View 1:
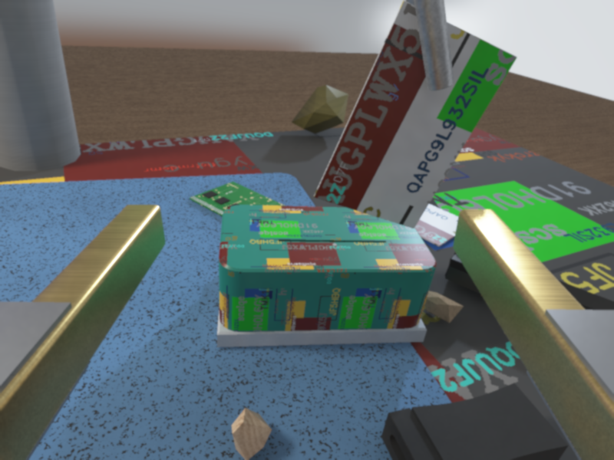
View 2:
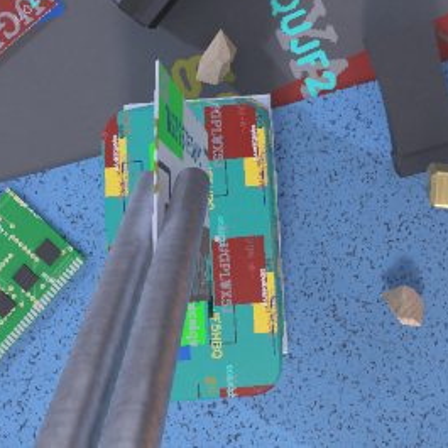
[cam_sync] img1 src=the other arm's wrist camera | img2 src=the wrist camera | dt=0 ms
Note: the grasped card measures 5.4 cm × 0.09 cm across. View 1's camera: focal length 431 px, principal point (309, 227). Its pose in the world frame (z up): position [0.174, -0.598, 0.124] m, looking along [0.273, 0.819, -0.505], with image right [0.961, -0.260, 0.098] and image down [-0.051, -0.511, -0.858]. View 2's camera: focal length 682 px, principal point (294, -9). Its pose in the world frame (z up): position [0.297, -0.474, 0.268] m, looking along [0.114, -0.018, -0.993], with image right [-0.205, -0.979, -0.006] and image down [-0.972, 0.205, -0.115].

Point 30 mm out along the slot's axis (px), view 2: (194, 262)
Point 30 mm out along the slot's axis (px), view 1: (341, 186)
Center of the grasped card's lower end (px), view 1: (365, 213)

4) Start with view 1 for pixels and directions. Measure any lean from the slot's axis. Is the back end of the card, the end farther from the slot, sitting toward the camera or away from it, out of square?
Away from it

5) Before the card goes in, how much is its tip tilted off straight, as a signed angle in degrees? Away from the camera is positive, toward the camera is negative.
-4.7°
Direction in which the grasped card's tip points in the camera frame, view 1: [-0.38, 0.81, 0.44]
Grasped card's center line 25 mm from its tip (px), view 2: (196, 205)
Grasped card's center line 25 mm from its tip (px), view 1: (390, 167)
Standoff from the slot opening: 18 mm

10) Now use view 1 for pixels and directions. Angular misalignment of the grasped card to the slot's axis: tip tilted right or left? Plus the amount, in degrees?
16.3° left
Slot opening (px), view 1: (333, 241)
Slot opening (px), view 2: (206, 239)
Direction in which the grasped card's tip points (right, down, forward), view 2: [0.02, 0.40, 0.92]
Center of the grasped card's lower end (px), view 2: (208, 213)
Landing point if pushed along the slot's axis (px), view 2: (214, 202)

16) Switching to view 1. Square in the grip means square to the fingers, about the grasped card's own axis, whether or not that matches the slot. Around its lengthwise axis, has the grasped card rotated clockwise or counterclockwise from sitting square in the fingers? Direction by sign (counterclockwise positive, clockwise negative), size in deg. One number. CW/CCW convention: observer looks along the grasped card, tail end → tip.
0.4
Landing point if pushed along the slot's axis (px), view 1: (359, 245)

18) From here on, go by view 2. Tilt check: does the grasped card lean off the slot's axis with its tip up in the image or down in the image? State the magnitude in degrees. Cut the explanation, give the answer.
16.9° down

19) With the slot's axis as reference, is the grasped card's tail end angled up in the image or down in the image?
Up
